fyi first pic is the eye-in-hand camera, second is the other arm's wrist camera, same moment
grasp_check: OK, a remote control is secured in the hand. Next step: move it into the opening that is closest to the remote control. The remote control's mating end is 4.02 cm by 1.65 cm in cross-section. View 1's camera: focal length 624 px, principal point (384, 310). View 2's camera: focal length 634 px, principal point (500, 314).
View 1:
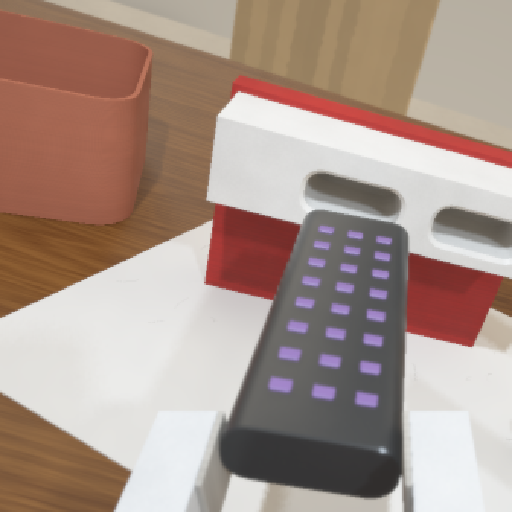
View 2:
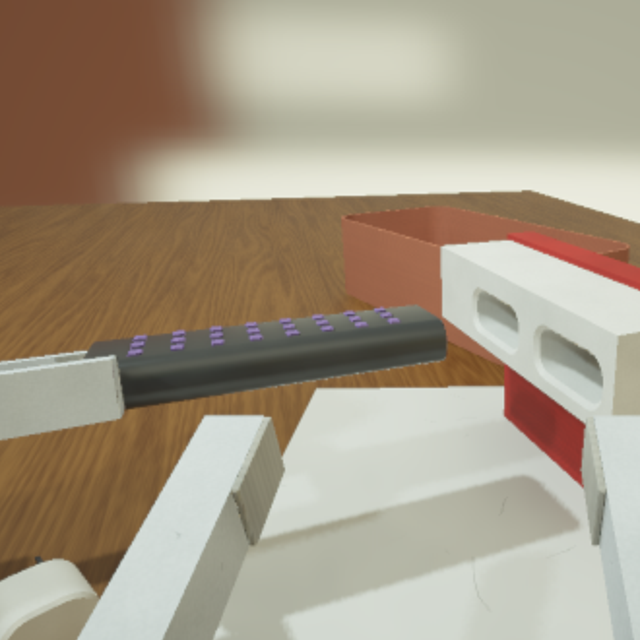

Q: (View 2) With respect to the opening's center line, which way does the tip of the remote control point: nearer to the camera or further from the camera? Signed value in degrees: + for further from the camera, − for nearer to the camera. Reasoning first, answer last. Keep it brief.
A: If it were straight, the remote control would be seen about 71° from end-on
It's seen about 73° from end-on
Its back end leans 73 - 71 = 2° further from the camera, so its tip points nearer to the camera
Final answer: -2
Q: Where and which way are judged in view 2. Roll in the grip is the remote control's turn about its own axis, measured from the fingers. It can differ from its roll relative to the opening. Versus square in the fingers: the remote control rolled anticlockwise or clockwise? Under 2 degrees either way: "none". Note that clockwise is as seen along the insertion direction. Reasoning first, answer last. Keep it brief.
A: Across its tip, its midline runs from (429, 312) to (430, 349)
Square in the fingers, that would run from (427, 311) to (432, 350)
So it's rolled about 10° clockwise
Final answer: clockwise
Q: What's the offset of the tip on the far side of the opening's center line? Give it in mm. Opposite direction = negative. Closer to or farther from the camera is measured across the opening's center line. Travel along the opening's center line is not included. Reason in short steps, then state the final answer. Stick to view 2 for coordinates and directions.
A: View 2: tip at (429, 331), opening at (493, 319)
View 1: tip at (355, 235), opening at (352, 202)
Let g be the gap along the axis, d the offset away from view 2's camera, and s the offset downward in view 2
s ≈ 0.9 mm
In view 2 it looks 25.8 mm out along the axis: 0.91 g + 0.42 d = 25.8
In view 1 it looks 2.9 mm across the axis (right is positive): -0.97 d + 0.24 s = 2.9
Solving: g = 29.6 mm, d = -2.8 mm
Final answer: -2.8
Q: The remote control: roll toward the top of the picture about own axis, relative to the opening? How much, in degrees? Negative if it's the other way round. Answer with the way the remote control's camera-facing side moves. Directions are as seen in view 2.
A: 5
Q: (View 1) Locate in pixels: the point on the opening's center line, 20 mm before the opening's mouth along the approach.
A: (349, 222)
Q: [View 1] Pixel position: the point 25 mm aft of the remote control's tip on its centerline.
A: (349, 267)
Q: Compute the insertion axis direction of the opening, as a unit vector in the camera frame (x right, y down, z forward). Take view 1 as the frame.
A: [0.02, -0.54, 0.84]
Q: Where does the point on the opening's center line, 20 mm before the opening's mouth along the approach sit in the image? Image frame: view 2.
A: (450, 326)
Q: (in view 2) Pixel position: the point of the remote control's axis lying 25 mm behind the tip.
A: (367, 339)
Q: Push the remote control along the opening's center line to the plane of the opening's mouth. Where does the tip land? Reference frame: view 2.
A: (496, 321)
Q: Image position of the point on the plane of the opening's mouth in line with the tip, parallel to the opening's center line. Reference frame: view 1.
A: (359, 204)
